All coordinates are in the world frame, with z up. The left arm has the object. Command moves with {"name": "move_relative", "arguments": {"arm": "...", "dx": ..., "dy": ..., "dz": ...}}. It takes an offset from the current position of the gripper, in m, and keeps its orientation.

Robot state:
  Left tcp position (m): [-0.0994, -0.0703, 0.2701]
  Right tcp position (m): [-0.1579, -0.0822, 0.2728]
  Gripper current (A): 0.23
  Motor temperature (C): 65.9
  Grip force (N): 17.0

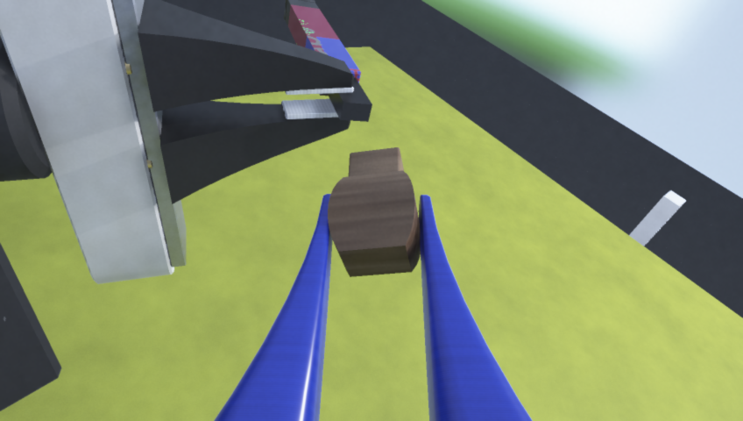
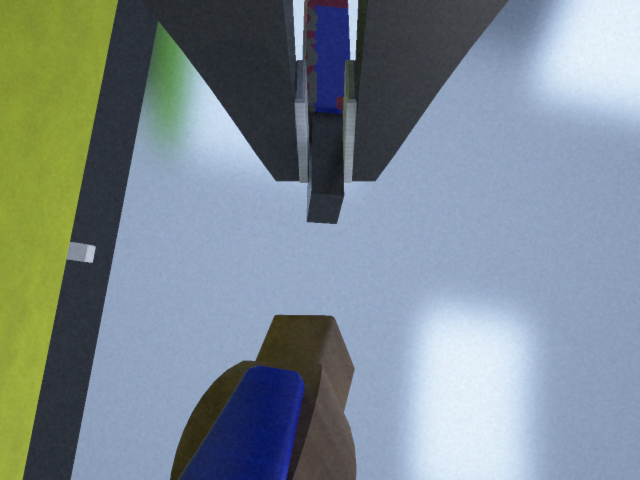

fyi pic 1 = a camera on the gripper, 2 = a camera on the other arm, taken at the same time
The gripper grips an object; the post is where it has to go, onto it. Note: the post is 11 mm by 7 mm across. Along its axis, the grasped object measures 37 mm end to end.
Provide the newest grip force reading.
17.0 N
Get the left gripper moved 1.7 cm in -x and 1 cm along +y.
{"name": "move_relative", "arguments": {"arm": "left", "dx": -0.0170, "dy": 0.0100, "dz": 0.0000}}
